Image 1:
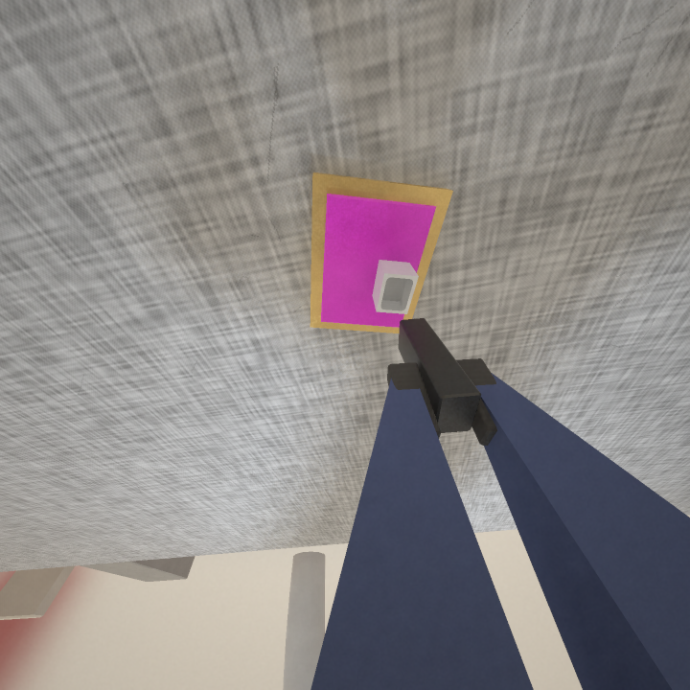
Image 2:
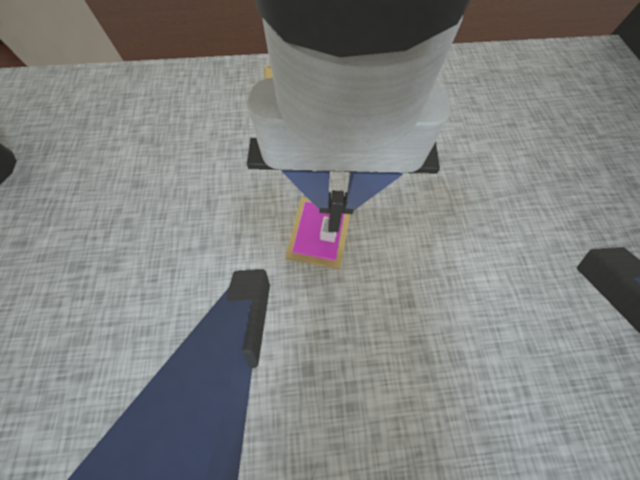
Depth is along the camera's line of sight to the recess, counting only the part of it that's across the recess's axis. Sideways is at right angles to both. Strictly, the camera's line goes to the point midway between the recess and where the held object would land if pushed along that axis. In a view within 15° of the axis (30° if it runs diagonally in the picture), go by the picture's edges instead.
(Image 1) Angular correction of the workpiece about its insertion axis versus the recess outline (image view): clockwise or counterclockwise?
clockwise
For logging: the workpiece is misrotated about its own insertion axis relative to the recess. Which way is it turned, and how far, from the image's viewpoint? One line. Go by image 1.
counterclockwise 9.8 degrees
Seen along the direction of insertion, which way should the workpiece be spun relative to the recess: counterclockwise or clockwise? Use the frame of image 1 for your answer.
It should be spun clockwise.
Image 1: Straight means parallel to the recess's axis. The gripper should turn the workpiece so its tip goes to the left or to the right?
So the tip goes to the right.
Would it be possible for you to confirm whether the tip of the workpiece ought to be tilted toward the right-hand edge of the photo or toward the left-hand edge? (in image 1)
It ought to be tilted toward the right-hand edge.
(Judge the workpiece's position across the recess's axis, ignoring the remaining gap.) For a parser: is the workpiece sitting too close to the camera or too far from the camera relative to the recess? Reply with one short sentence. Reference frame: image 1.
It is too far from the camera.
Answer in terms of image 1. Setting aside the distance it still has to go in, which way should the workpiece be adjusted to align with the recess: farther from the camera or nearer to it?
Nearer
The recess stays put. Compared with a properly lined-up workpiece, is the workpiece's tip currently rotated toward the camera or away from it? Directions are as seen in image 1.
The tip is rotated 5.5° away from the camera.
